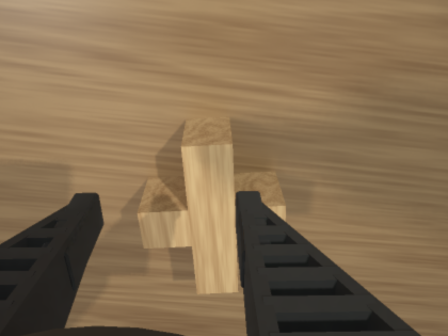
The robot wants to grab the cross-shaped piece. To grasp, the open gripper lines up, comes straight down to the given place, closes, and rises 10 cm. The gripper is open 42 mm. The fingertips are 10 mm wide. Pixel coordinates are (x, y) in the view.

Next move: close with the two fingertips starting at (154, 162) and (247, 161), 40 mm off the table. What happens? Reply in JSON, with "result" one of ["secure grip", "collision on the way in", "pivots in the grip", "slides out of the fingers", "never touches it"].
{"result": "never touches it"}
